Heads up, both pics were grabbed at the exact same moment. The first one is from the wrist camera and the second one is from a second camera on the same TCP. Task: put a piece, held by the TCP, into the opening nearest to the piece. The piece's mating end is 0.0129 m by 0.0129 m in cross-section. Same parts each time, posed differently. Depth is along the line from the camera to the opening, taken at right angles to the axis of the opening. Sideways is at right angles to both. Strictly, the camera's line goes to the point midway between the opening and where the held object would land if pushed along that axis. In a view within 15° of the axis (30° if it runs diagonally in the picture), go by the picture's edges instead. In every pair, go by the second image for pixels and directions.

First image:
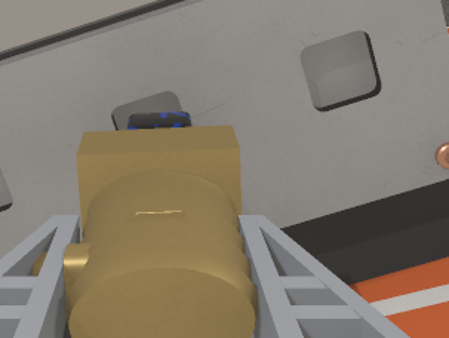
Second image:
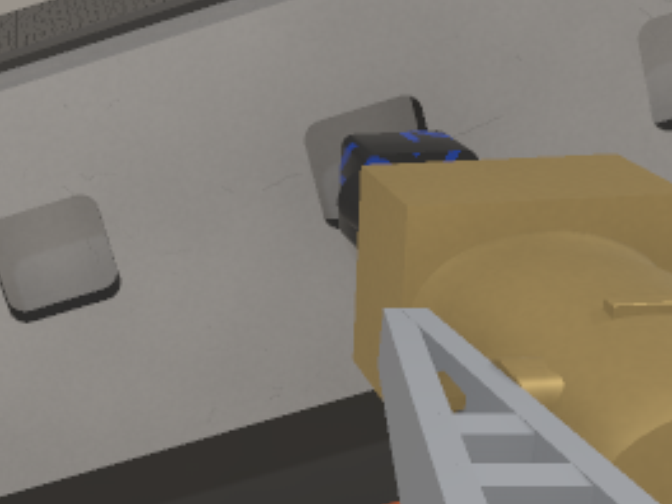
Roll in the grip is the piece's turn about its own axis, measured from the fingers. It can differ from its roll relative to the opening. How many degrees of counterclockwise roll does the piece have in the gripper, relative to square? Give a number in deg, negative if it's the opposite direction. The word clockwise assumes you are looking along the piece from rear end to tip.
3
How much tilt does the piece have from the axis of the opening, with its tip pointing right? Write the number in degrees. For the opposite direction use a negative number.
0
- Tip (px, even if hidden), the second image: (390, 181)
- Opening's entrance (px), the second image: (372, 163)

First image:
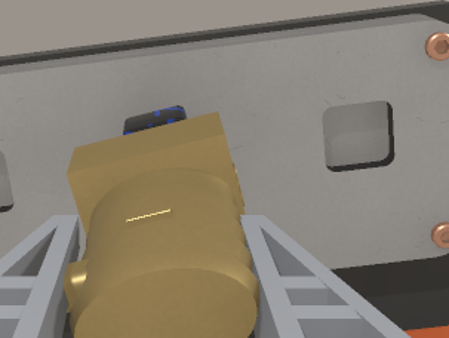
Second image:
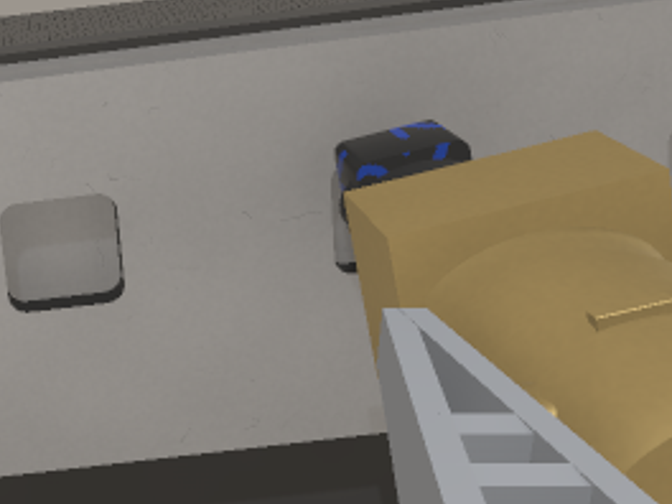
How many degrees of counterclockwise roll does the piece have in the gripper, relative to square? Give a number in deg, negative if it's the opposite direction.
15
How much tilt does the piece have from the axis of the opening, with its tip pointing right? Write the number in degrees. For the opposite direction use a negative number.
0
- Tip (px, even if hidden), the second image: (391, 177)
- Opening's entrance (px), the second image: (392, 214)

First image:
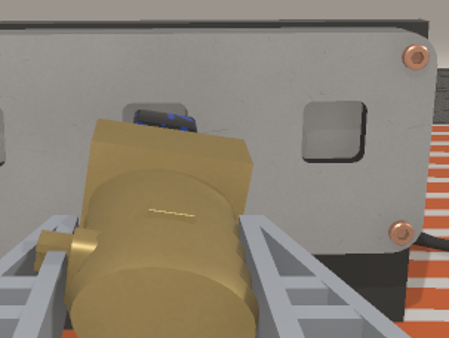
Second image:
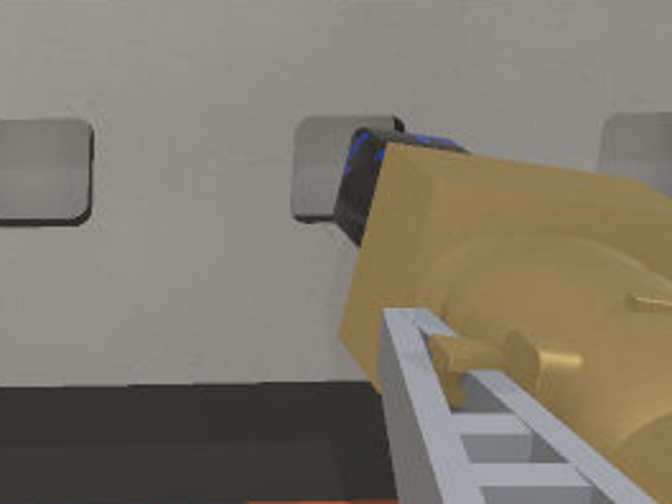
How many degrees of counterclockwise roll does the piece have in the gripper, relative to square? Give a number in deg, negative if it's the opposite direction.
-9
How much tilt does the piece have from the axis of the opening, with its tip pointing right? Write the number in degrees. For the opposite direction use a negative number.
2
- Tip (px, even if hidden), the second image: (392, 181)
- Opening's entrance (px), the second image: (347, 169)

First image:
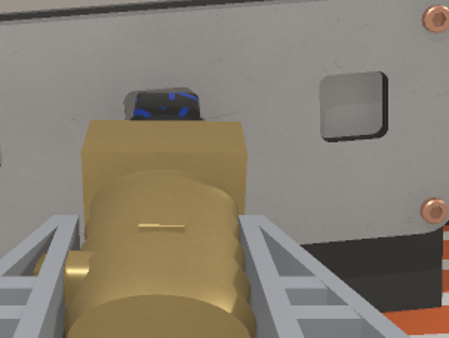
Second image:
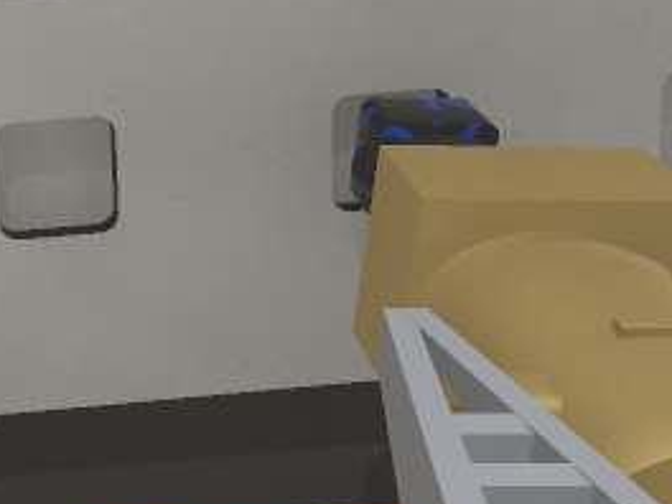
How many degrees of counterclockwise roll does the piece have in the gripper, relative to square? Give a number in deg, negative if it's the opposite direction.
0
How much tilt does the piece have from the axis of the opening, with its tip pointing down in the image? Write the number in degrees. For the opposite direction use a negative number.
-10
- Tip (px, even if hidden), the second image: (407, 145)
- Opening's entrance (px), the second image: (391, 150)
